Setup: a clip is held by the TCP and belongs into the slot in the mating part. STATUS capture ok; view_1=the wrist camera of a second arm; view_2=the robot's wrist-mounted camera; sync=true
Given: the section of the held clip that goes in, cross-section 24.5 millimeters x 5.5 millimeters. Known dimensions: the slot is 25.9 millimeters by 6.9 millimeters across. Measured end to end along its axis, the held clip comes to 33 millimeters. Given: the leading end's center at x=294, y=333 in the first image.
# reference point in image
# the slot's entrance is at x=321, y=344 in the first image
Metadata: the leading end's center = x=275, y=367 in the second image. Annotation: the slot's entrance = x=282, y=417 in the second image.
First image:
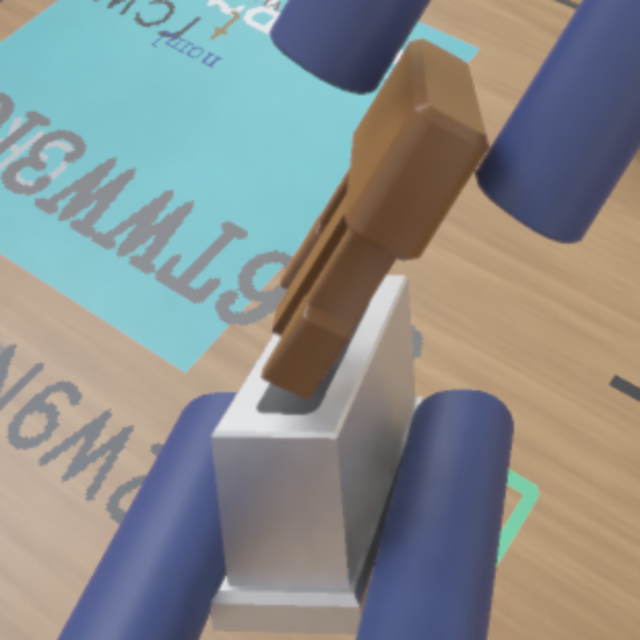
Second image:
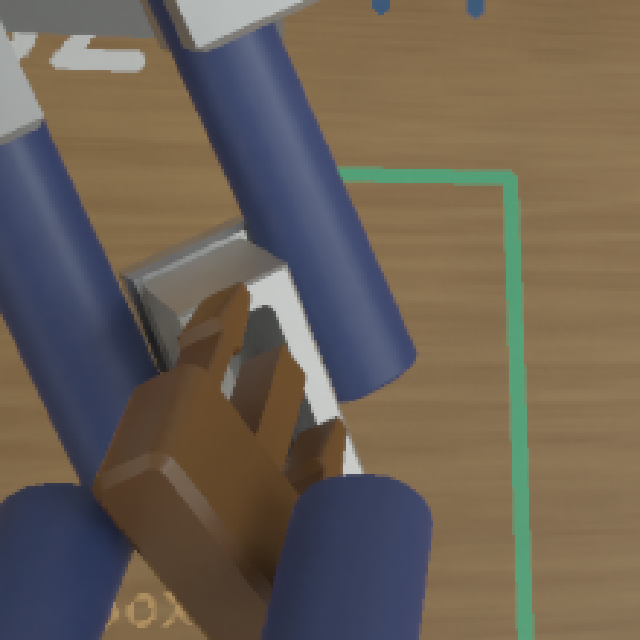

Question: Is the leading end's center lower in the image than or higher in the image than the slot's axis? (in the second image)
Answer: Higher
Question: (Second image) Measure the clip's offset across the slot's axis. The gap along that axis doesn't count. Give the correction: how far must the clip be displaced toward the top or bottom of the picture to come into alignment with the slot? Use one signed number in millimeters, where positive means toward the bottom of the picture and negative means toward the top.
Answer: +8 mm
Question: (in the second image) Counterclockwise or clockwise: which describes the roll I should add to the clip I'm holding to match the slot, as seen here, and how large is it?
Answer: Clockwise, 13°.
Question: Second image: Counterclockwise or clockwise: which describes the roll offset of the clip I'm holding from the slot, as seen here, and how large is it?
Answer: Counterclockwise, 13°.
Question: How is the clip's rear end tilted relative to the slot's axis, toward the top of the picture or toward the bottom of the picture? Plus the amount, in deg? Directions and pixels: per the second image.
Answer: 20° down
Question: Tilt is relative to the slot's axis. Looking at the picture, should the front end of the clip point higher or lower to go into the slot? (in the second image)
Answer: lower
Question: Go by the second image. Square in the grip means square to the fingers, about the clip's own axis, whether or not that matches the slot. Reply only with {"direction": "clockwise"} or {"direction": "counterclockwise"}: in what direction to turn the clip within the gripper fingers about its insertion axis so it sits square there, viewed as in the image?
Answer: {"direction": "clockwise"}
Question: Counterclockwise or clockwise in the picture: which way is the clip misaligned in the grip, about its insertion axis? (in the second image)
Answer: counterclockwise
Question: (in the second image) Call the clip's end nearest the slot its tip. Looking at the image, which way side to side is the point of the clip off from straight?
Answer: Right
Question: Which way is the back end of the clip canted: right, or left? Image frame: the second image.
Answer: It's canted left.
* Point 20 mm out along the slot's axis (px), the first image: x=307, y=186
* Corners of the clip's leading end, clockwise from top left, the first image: x=281, y=276, x=322, y=295, x=309, y=400, x=259, y=379
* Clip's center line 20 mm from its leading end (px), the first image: x=390, y=179
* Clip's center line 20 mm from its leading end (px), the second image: x=238, y=491
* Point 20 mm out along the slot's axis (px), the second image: x=341, y=469
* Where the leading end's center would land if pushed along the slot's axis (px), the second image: x=258, y=353
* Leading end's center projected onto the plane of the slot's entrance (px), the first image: x=299, y=386
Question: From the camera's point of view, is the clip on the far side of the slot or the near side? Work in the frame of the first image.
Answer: The near side
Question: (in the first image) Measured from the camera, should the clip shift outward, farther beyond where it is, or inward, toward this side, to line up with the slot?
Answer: Outward
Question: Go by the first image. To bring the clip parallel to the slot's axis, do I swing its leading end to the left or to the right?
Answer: Right
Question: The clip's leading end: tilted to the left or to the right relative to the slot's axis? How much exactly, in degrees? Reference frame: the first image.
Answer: 34° left
